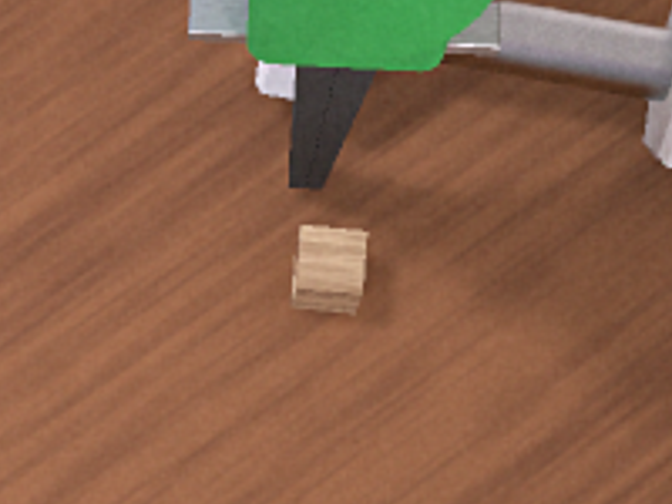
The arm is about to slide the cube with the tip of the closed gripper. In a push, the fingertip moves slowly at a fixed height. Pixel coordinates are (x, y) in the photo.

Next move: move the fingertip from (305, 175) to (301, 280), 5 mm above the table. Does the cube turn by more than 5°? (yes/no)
yes

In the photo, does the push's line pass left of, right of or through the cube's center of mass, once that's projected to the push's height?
Left of it
